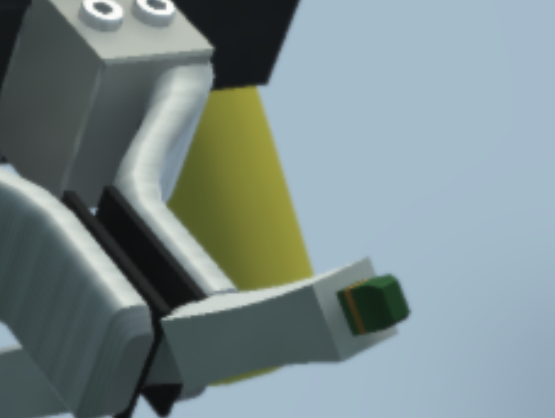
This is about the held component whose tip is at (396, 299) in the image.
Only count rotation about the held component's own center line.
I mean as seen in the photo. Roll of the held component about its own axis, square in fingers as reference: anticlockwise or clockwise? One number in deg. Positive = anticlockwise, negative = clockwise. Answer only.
12

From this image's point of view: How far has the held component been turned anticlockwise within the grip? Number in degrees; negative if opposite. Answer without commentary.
12
